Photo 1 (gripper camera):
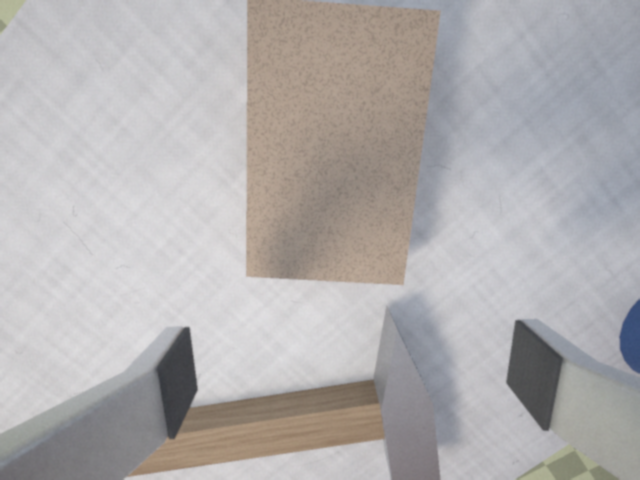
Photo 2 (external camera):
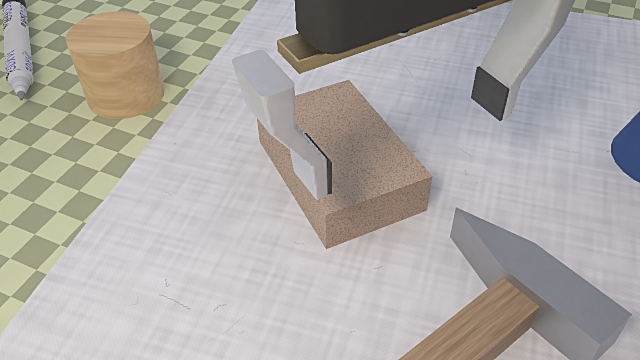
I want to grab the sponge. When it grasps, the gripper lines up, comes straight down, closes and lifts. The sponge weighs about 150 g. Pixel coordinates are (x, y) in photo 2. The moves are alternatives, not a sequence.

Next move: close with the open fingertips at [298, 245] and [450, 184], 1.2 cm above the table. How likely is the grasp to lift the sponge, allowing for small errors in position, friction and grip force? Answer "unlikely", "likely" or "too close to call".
likely

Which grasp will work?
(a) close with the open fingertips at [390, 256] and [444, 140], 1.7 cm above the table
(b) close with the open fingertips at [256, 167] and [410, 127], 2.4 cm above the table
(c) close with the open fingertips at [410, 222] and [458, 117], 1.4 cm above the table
(b)

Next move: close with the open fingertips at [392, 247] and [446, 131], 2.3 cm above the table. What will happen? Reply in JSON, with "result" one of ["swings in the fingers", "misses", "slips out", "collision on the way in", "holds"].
{"result": "slips out"}

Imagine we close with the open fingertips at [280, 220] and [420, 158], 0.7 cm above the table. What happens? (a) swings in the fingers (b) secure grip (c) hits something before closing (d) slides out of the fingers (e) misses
b

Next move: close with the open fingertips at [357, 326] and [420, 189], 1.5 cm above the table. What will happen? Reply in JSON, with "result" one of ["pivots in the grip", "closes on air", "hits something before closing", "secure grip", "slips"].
{"result": "hits something before closing"}

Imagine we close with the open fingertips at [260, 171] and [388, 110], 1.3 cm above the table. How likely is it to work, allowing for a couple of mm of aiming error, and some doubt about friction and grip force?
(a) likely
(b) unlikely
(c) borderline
a

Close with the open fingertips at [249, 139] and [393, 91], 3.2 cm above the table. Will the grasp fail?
Yes

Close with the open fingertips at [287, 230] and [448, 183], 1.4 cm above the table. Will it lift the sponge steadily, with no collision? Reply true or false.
true

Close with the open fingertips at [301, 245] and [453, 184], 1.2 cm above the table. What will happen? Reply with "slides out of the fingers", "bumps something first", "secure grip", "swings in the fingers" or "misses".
secure grip
